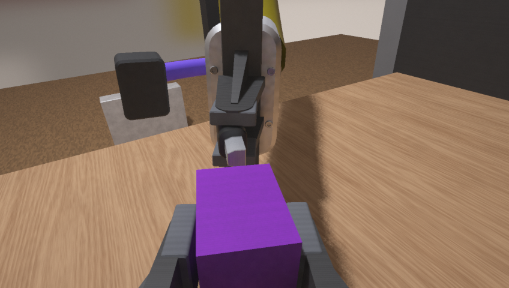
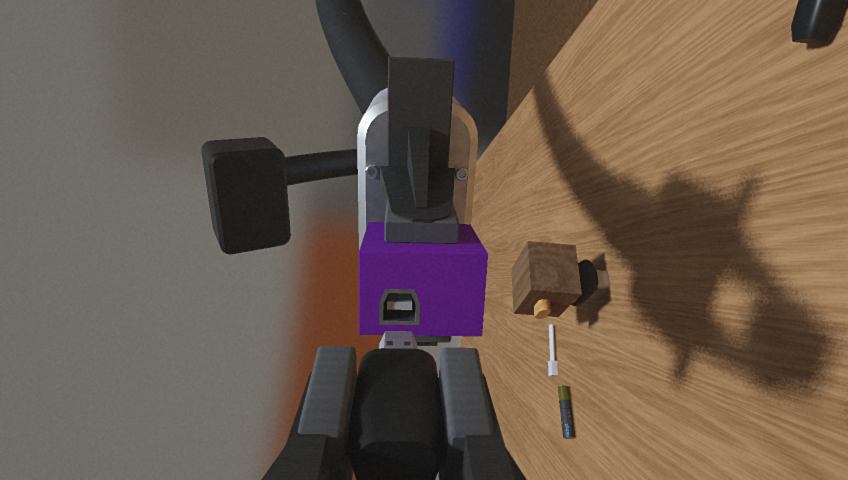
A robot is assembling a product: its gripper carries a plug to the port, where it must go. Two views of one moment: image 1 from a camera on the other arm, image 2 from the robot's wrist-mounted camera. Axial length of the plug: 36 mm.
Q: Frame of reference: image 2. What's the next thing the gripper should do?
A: It's lined up and straight, so guide it straight in.
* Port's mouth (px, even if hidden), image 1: [244, 191]
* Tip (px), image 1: [236, 159]
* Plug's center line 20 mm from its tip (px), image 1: [231, 136]
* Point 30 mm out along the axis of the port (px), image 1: [233, 147]
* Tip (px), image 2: [398, 346]
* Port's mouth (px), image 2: [399, 307]
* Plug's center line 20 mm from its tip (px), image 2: [397, 402]
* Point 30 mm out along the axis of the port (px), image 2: [398, 369]
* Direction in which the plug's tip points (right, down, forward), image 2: [-0.04, -0.25, 0.97]
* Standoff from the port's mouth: 21 mm
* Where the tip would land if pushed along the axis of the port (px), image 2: [399, 307]
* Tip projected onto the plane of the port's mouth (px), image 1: [244, 191]
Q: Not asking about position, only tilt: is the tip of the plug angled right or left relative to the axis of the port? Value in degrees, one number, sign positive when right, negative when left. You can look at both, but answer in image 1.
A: 0
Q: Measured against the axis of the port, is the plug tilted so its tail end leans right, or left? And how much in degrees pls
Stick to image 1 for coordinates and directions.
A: 0 deg
